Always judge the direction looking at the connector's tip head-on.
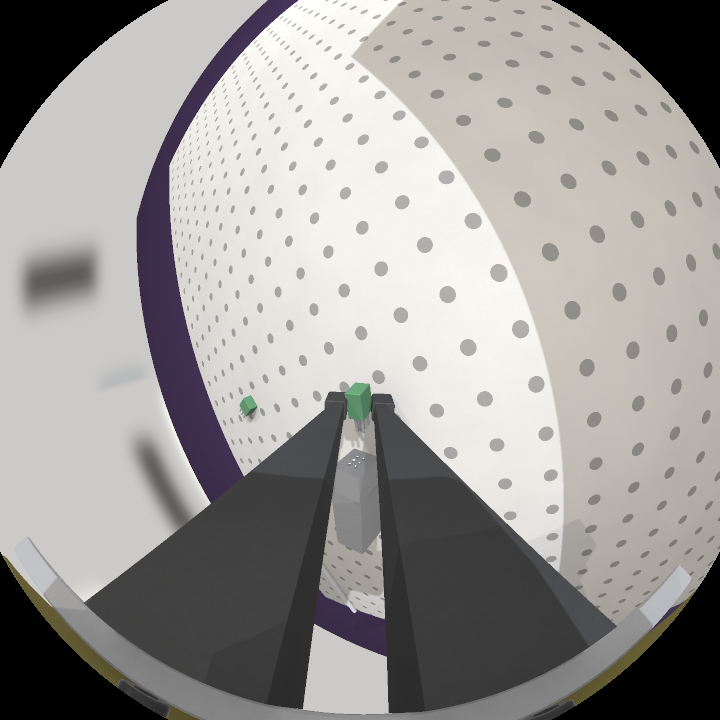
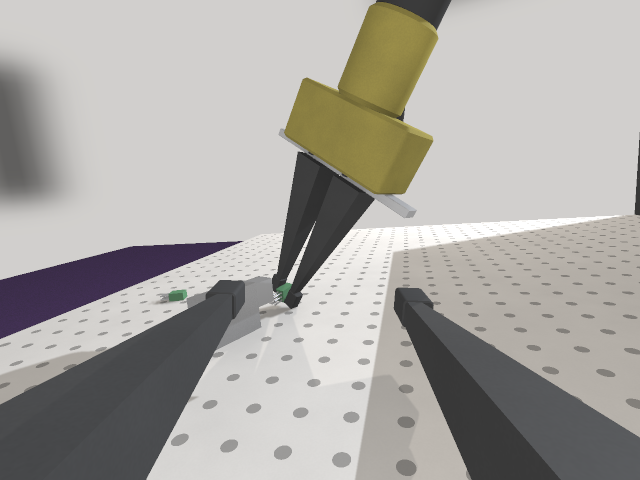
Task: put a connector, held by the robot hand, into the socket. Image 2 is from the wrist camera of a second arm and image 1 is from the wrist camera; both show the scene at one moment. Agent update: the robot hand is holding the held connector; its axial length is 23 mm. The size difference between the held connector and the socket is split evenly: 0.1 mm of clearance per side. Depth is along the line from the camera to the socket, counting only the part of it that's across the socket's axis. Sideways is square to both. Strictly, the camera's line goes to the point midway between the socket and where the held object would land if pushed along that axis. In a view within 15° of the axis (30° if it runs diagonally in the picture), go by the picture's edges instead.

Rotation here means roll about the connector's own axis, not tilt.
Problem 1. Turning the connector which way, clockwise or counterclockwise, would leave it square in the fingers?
clockwise
